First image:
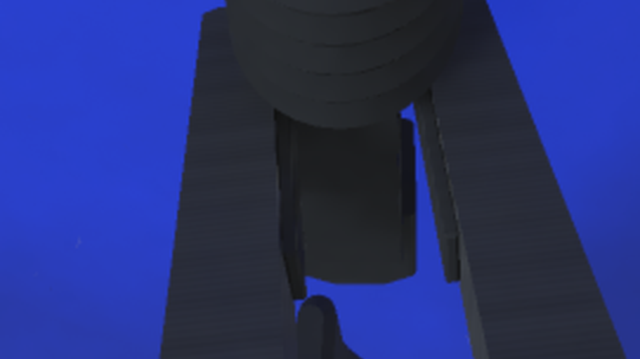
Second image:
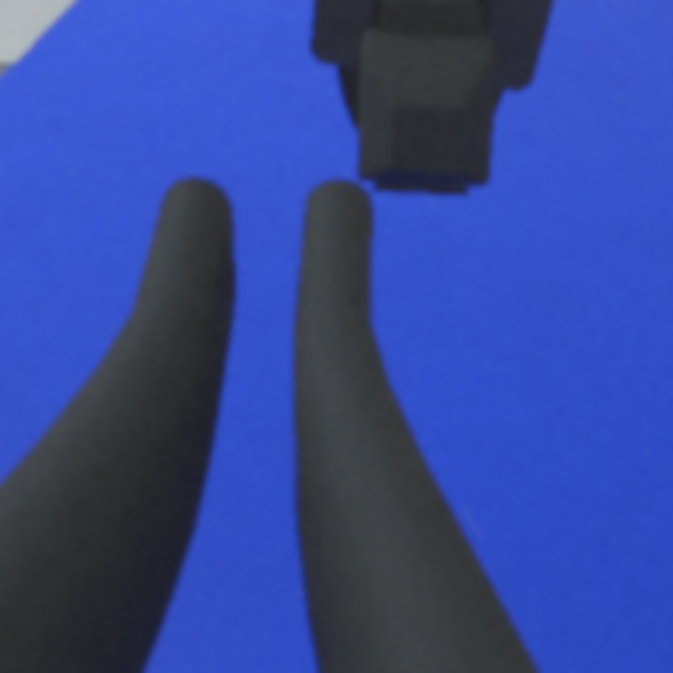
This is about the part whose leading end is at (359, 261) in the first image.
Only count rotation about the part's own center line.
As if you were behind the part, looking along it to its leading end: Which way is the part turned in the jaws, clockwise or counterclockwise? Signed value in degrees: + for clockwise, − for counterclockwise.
6.5
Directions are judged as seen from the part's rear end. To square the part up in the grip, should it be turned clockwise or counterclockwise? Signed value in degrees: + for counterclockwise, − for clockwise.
6.5
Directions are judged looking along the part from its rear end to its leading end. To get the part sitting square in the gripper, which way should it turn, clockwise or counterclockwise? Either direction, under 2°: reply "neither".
counterclockwise
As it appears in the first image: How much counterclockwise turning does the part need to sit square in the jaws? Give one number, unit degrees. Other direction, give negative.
6.5
